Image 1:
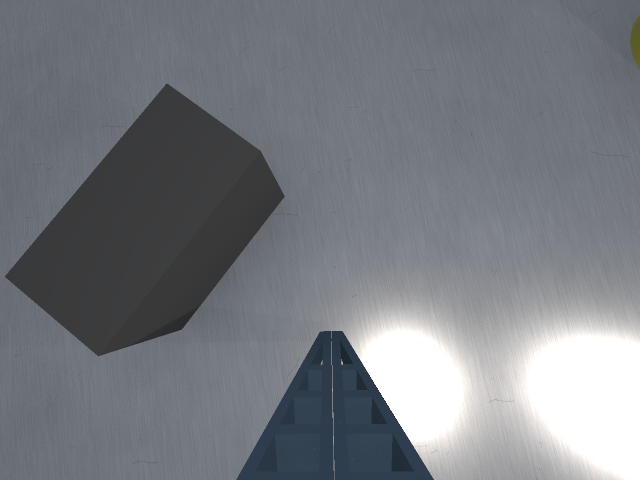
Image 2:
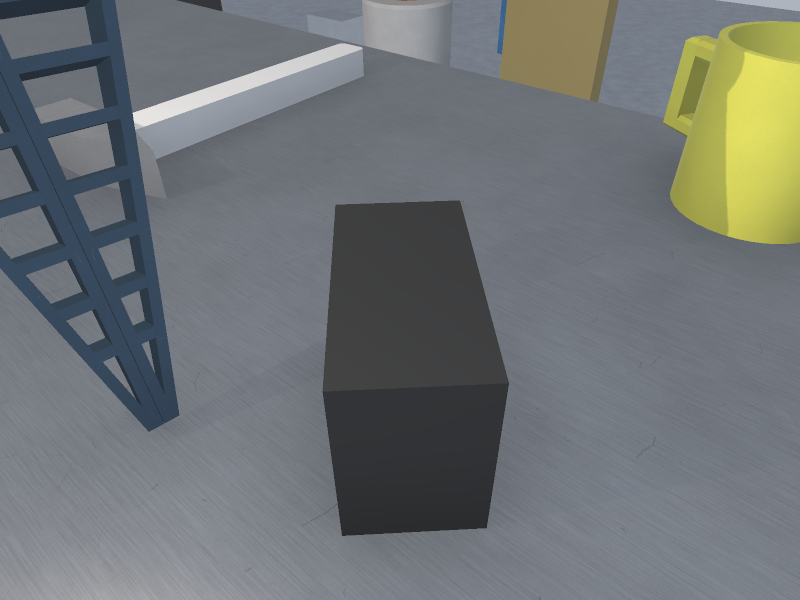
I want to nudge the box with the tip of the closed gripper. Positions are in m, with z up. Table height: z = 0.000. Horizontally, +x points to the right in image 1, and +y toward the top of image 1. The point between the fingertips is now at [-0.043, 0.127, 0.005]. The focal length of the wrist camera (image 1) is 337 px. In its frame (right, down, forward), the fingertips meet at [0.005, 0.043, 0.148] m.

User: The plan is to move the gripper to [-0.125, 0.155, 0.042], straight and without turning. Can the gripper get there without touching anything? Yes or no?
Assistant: No
